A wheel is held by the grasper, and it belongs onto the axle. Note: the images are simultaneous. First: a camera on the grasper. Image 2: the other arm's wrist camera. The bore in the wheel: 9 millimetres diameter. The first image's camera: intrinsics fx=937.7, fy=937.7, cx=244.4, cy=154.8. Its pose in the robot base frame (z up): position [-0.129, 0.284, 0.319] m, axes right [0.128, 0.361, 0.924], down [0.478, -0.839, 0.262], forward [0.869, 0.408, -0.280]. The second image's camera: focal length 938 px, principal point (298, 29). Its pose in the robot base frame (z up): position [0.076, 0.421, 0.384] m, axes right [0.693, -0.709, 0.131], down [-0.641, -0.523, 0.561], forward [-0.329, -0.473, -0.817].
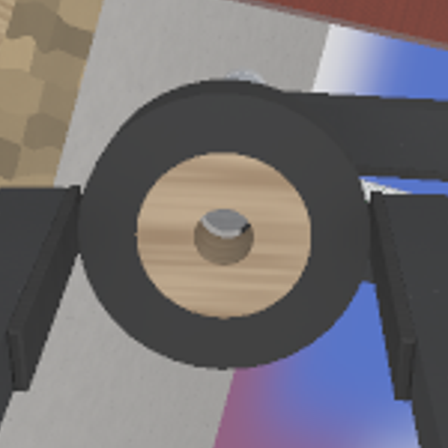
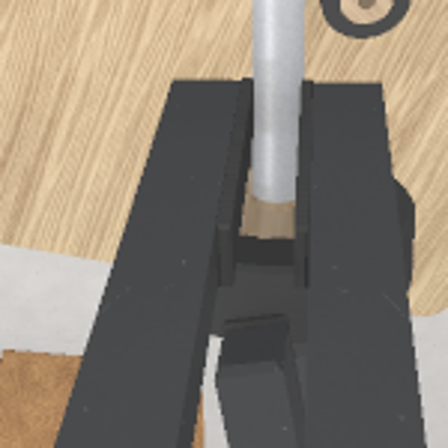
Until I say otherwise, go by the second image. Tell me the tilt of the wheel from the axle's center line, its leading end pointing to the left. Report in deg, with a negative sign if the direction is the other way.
0

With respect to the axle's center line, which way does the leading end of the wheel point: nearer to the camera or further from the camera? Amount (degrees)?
0°
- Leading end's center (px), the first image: (227, 211)
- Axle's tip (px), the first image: (227, 208)
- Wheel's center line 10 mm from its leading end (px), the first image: (224, 232)
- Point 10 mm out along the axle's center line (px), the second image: (277, 247)
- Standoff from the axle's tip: 1.3 mm
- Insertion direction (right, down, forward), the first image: [0.02, -0.27, 0.96]
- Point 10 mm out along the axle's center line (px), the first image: (224, 228)
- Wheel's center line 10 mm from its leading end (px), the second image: (278, 254)
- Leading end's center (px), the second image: (278, 198)
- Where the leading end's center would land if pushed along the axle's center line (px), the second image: (278, 191)
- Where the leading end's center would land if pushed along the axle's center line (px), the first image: (227, 208)
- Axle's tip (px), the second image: (277, 191)
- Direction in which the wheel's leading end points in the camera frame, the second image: [0.01, -0.96, -0.27]
